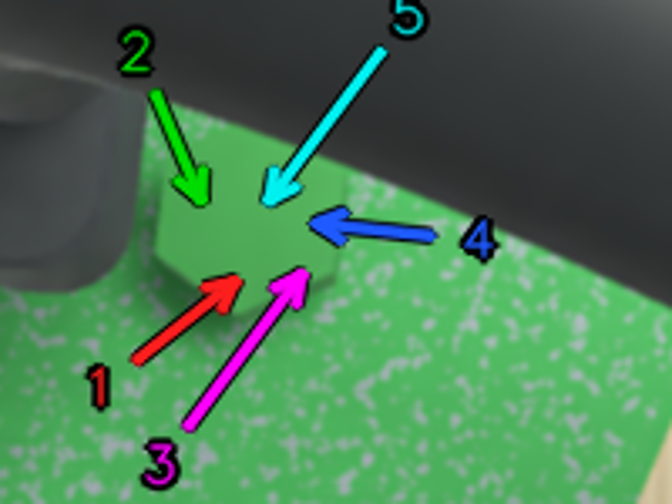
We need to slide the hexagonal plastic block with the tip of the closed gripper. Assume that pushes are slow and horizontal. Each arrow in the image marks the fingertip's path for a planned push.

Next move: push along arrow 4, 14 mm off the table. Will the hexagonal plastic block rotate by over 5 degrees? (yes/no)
no
